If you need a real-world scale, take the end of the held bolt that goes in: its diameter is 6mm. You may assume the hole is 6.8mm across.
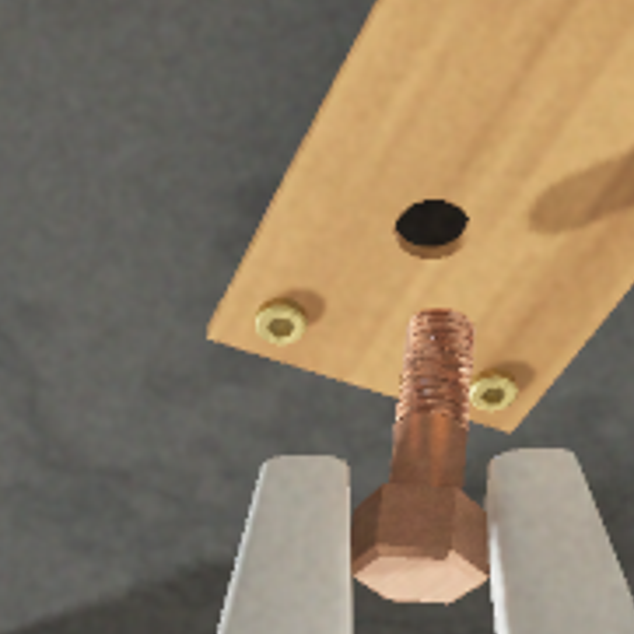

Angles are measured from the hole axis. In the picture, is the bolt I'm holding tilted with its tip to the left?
No
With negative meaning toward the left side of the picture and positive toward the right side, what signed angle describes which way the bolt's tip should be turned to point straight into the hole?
-9°
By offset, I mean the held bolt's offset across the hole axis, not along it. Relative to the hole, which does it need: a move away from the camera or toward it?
toward
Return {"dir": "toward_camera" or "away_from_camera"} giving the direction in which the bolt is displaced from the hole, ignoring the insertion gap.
{"dir": "away_from_camera"}
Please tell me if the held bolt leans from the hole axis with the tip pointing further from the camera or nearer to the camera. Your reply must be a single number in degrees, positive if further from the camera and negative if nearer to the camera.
-10
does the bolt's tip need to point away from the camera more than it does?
yes
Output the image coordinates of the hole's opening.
(432, 230)
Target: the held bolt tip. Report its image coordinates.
(441, 326)
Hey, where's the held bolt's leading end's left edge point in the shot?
(408, 326)
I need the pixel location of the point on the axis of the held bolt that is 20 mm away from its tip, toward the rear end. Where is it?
(420, 538)
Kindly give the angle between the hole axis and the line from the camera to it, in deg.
38°
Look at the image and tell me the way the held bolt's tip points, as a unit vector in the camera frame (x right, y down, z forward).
[0.12, -0.81, 0.58]
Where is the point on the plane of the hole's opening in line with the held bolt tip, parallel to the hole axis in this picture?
(435, 268)
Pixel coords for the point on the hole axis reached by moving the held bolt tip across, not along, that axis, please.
(438, 287)
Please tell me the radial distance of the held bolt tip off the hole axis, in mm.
4.5 mm
